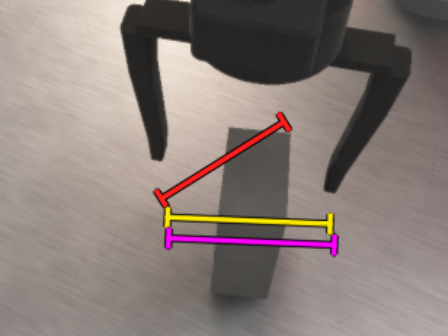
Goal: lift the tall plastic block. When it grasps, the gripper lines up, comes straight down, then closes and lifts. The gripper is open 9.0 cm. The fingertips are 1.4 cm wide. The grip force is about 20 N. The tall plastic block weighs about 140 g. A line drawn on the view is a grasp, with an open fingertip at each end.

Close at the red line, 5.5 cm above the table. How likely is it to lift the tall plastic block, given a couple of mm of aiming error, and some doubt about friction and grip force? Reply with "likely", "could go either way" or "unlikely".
unlikely
